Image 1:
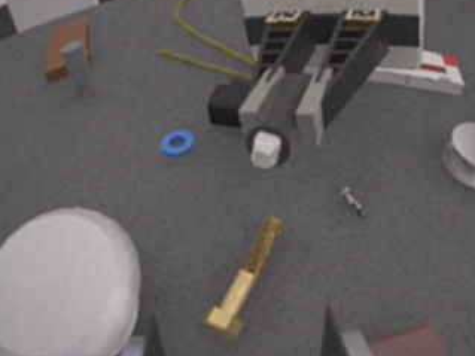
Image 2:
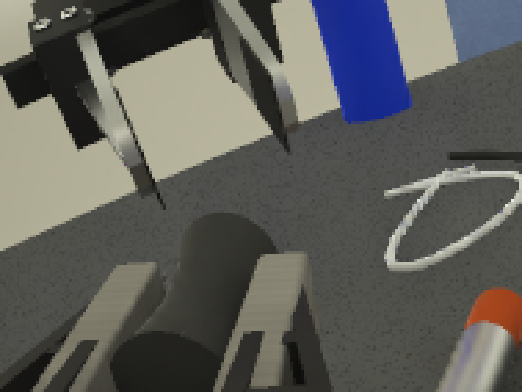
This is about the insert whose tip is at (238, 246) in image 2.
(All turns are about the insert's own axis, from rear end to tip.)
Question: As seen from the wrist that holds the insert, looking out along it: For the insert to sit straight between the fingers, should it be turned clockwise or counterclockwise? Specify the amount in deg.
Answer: 19 degrees clockwise
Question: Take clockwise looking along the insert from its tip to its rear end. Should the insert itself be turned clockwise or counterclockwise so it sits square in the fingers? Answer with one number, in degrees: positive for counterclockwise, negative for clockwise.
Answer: 19
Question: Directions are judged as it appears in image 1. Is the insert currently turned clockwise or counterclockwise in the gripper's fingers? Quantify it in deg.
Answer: 19 degrees clockwise
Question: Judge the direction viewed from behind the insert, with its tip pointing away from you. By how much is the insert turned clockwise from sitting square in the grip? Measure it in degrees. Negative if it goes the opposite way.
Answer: -19
